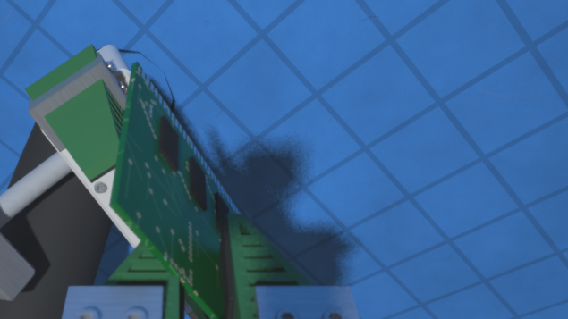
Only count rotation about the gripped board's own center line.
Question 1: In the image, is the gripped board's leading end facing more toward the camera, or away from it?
Away
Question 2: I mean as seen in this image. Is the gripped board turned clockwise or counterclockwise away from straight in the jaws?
Counterclockwise
